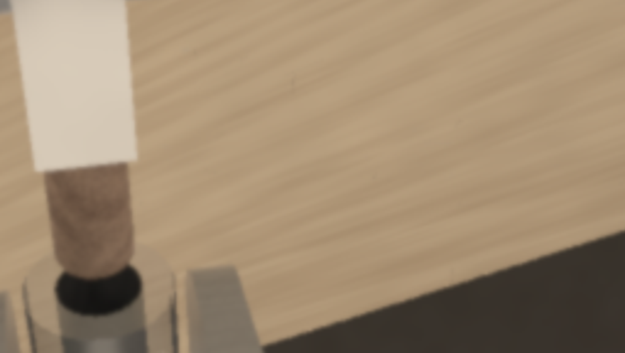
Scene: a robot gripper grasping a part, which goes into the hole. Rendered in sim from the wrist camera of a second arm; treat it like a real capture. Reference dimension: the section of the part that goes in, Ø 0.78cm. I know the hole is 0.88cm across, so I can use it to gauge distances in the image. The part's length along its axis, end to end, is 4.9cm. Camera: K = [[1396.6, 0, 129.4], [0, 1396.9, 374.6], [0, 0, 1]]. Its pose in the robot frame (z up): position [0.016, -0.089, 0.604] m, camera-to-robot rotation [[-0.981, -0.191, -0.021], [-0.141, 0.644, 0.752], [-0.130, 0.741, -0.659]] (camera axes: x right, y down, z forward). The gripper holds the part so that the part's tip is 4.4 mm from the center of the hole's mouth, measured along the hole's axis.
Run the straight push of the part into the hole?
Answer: Yes. It's lined up and straight, so slide it straight in.

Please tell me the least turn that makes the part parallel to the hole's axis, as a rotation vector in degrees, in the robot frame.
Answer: [0, 0, 0]

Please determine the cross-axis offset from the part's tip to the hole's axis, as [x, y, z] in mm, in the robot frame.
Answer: [0.0, 0.0, 0.0]
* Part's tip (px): (94, 252)
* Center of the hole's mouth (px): (98, 286)
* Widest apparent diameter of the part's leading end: 80 px
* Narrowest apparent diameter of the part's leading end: 52 px
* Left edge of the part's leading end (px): (54, 256)
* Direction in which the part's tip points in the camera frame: [0.07, 0.70, 0.71]
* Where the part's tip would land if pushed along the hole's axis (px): (98, 286)
